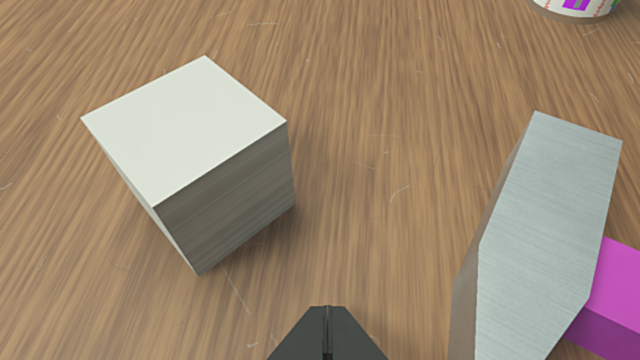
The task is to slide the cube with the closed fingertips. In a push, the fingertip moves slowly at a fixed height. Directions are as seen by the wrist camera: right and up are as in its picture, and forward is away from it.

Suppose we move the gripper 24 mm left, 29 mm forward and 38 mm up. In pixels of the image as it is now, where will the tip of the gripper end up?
(267, 195)

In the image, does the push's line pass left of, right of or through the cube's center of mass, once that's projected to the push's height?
Right of it

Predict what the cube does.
It slides, and turns counterclockwise by about 15° (seen from above).

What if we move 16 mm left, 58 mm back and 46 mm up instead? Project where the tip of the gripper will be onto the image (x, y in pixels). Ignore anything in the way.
(248, 169)

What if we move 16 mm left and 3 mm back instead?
(279, 312)

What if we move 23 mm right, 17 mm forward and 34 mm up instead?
(388, 206)
